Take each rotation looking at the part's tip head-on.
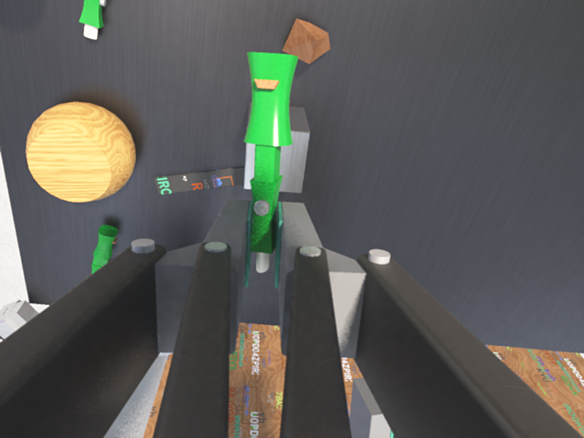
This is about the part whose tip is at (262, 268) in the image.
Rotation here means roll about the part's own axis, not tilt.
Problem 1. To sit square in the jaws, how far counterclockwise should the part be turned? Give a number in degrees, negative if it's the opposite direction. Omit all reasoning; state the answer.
-11

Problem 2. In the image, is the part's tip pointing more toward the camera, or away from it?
Away
